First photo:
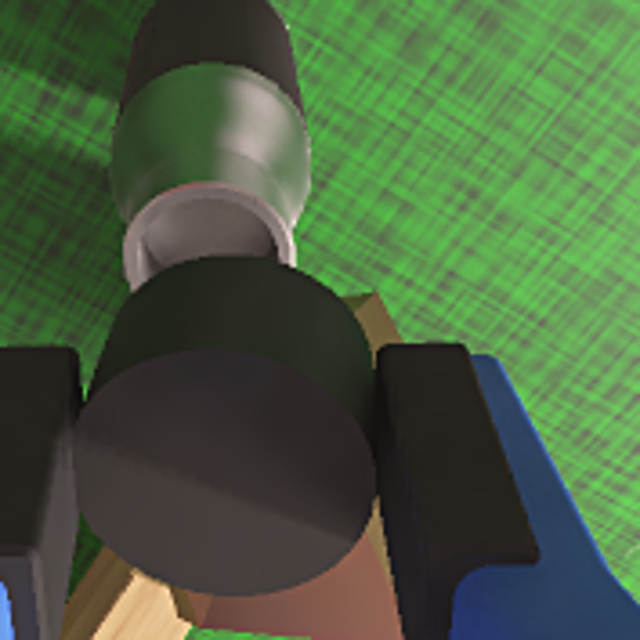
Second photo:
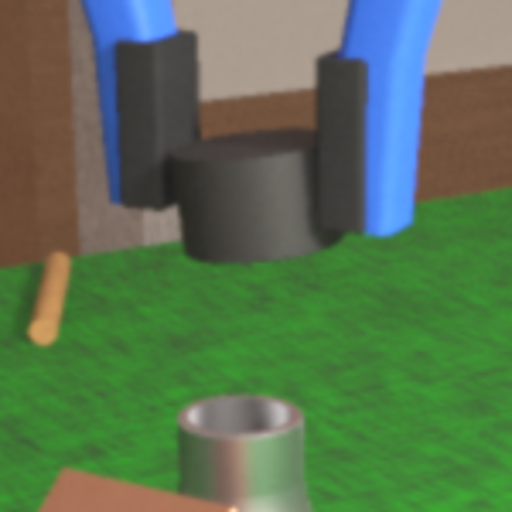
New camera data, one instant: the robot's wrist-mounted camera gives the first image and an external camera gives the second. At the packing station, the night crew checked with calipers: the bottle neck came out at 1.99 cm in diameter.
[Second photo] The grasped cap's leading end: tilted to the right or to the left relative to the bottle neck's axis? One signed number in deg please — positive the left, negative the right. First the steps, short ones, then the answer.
Leading end at (264, 244)
10 mm back along its center line: (256, 180)
If it were straight, that would be at (263, 180)
The difference has a component of 6.5 px to the left
At about 6.6 px/mm, that's 6.5 / 6.6 = 1.0 mm
Its rear end leans asin(1.0 / 10) = 6° that way, so its leading end points to the right
Final answer: -6

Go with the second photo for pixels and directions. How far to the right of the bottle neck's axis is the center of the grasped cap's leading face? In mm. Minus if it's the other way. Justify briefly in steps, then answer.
Leading end at (264, 244), bottle neck at (240, 415)
Gap along the axis ≈ 27.2 mm
Pushed straight on, it lands at (266, 411)
Its miss has a component of 26.4 px to the right
Scale that way ≈ 6.35 px/mm
Offset = 26.4 / 6.35 = 4.2 mm
Final answer: 4.2

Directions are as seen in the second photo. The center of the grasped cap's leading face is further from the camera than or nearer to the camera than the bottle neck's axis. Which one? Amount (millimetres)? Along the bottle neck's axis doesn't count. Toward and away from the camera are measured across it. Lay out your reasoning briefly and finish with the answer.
The second photo: leading end at (264, 244), bottle neck at (240, 415)
The first photo: leading end at (238, 371), bottle neck at (208, 262)
Let g be the gap along the axis, d the offset away from the second photo's camera, and s the offset to the right in the second photo
s ≈ 4.2 mm
In the second photo it looks 26.0 mm out along the axis: 0.94 g + 0.34 d = 26.0
In the first photo it looks 10.0 mm out along the axis: 0.48 g - 0.77 d - 0.43 s = 10.0
Solving: g = 27.1 mm, d = 1.6 mm
Final answer: further, 1.6 mm

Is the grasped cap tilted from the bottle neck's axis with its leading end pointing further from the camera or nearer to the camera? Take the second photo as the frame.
nearer
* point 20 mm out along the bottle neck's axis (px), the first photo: (206, 358)
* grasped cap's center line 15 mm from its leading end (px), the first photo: (220, 475)
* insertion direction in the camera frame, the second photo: [-0.01, 0.94, 0.35]
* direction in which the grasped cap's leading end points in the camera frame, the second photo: [0.10, 0.95, 0.31]
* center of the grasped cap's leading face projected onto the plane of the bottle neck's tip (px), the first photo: (234, 237)

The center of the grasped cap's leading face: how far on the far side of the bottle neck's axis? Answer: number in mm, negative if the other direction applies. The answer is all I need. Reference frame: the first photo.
-3.2

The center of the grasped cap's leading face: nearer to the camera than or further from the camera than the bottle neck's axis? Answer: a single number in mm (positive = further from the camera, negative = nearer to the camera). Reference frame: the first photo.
-3.2
